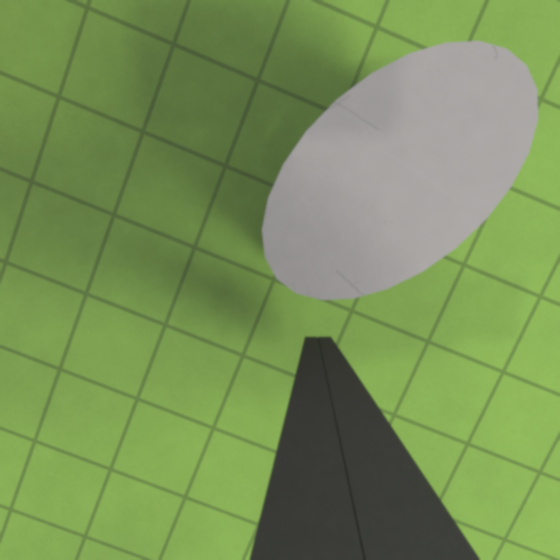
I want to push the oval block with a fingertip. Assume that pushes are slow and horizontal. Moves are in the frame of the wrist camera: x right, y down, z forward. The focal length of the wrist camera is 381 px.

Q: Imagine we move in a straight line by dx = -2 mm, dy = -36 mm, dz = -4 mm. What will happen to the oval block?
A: It slides, and turns clockwise by about 20° (seen from above).
